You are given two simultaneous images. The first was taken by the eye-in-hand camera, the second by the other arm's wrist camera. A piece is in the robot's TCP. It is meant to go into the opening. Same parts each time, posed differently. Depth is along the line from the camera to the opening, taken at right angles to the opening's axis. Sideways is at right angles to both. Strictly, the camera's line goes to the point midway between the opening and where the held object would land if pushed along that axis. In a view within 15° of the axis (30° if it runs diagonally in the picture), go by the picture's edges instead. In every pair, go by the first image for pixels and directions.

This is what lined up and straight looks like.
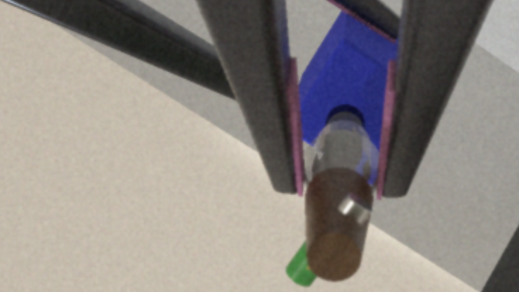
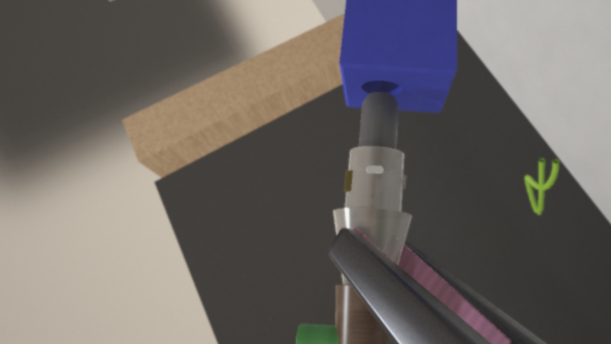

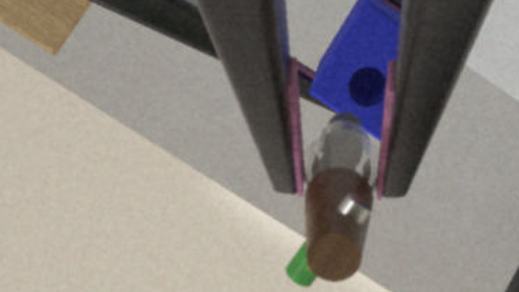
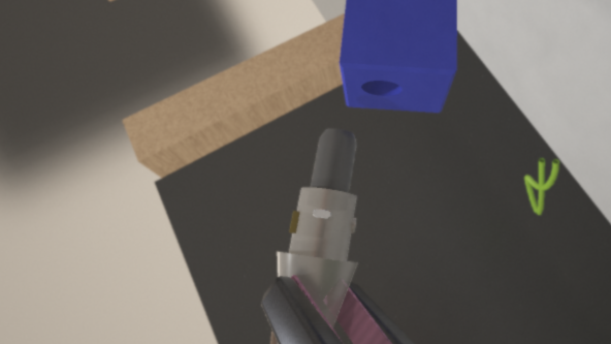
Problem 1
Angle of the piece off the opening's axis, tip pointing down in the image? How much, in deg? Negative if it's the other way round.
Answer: -5
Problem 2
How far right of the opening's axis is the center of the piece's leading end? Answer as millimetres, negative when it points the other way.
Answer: -5
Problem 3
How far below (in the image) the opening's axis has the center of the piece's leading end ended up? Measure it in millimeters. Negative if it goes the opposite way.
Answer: 7

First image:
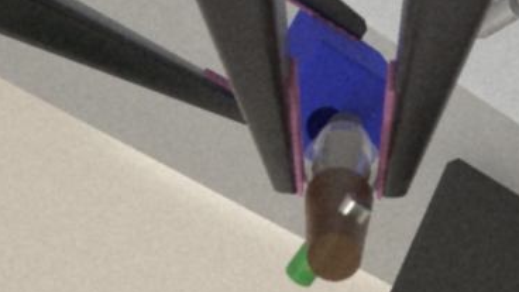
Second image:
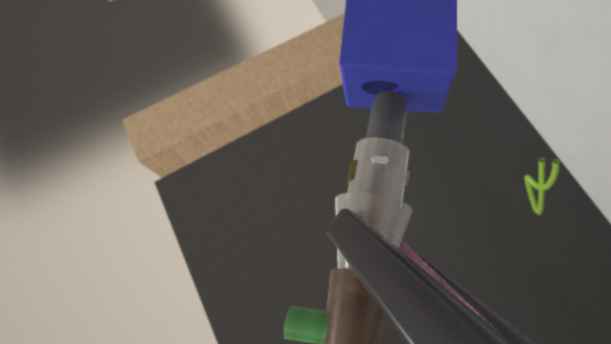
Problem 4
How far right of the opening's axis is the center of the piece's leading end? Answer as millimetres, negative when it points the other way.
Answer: 4
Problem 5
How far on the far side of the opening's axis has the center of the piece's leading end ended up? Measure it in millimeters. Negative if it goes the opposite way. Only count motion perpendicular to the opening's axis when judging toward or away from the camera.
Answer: 2

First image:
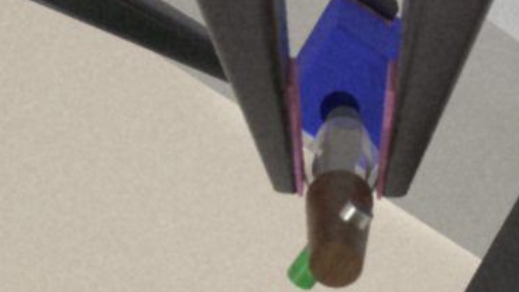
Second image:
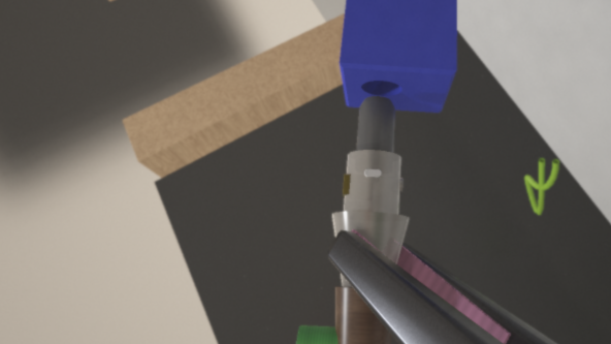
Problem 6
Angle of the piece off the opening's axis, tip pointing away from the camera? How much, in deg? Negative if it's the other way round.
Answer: 0
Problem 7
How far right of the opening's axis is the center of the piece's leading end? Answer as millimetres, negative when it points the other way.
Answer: 1
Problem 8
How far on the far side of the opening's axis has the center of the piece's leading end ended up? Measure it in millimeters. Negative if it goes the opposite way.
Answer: 1

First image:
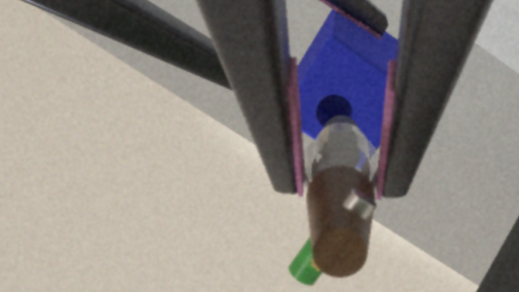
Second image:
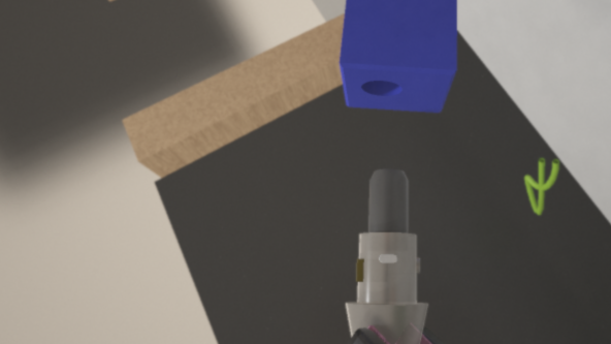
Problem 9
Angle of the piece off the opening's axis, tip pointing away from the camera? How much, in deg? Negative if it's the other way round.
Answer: 2
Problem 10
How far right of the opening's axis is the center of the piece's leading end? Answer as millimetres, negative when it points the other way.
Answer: 2
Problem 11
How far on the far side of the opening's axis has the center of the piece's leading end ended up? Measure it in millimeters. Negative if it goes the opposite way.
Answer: -2
